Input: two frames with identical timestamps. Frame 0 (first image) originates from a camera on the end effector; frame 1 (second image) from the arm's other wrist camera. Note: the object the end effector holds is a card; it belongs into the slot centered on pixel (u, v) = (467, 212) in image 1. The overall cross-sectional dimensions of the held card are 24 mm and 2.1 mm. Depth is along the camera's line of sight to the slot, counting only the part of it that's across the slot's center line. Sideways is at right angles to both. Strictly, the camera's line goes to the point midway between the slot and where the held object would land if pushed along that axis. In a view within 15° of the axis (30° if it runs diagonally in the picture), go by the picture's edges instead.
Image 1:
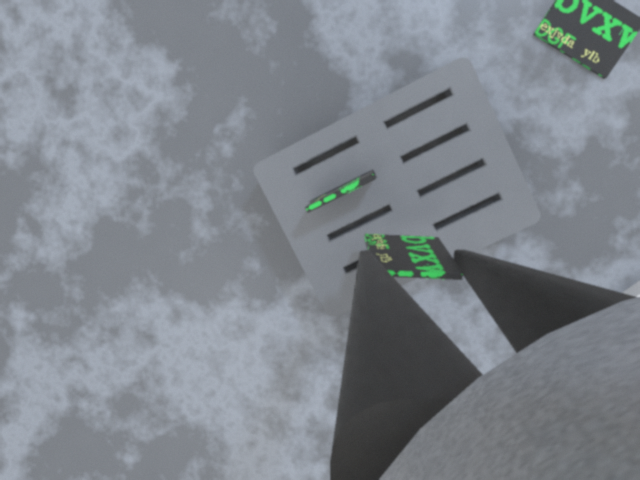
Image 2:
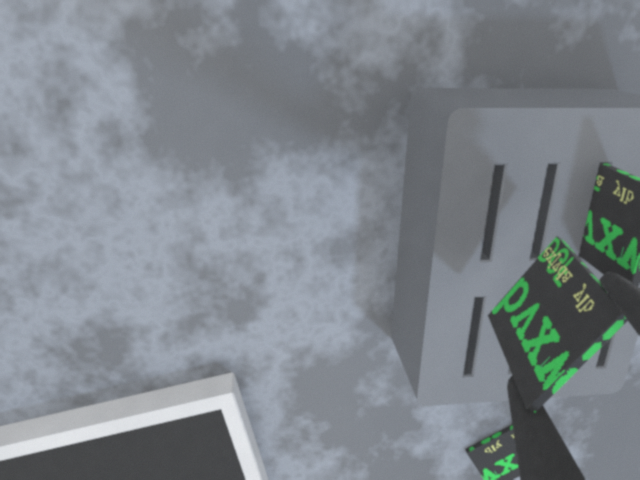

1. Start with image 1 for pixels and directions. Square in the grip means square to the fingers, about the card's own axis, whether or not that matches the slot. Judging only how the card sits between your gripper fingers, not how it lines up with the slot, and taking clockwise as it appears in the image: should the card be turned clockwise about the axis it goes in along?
No

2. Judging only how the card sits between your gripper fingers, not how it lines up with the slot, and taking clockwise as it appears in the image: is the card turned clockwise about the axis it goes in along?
Yes

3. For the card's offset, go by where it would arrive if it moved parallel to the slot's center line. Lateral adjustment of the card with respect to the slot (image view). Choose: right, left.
Right

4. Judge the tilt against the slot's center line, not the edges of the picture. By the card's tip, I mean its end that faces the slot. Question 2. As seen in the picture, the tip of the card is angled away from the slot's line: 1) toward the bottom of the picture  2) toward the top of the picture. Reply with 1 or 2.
2

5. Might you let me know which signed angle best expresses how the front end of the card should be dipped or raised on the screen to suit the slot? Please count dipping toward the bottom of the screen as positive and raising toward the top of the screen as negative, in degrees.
+9.3°

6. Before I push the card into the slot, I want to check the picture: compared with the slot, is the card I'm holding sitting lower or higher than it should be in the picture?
lower

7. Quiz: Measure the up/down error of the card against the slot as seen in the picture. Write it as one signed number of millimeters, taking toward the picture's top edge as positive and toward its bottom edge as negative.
-7.5 mm

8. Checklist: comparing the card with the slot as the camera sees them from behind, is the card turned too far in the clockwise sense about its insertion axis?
Yes

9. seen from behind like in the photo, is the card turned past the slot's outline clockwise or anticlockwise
clockwise

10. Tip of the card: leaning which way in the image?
Left

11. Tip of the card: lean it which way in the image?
Right
